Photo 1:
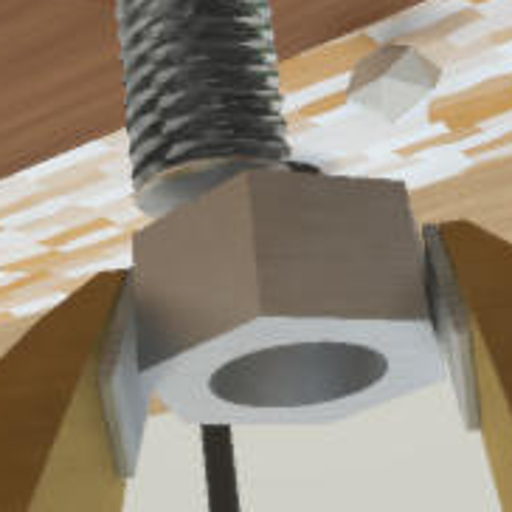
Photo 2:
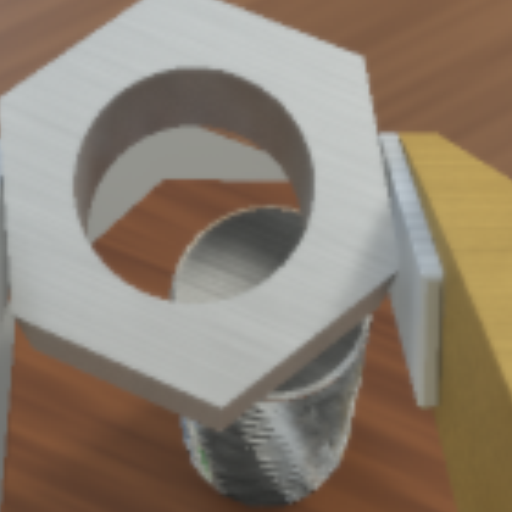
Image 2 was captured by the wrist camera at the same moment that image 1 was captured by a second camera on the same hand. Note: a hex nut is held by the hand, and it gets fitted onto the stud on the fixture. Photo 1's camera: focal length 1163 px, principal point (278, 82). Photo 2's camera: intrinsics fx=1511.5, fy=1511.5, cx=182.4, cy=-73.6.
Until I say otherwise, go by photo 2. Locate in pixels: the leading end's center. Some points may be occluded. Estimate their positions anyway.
(195, 229)
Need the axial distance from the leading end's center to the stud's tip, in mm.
5.8 mm
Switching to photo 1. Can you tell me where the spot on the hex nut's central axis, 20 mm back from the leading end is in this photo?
(298, 373)
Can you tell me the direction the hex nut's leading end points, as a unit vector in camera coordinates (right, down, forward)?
[-0.10, -0.82, 0.56]
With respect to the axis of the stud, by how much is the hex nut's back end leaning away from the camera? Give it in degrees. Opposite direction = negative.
-8
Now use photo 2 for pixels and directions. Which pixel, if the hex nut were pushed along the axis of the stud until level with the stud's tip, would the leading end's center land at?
(196, 248)
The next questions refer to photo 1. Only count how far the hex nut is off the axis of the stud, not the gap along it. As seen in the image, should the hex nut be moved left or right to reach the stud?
Left
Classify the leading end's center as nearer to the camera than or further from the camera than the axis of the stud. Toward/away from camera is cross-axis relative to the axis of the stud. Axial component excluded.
further
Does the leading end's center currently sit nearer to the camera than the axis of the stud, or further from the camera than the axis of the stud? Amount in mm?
further, 5.4 mm
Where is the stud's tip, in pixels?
(215, 197)
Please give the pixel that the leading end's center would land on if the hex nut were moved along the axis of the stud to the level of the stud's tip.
(277, 201)
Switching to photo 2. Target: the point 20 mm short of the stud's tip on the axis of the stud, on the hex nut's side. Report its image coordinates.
(274, 230)
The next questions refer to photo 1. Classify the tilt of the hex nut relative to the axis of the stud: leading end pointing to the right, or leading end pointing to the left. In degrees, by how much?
right, 2 degrees
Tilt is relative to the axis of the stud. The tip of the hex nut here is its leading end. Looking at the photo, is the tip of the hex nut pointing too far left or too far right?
It's pointing too far right.
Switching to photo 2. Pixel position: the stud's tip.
(271, 297)
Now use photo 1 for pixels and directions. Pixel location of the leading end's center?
(283, 239)
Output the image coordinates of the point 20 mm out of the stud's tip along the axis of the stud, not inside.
(231, 336)
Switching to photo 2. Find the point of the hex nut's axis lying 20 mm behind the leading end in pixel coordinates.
(194, 182)
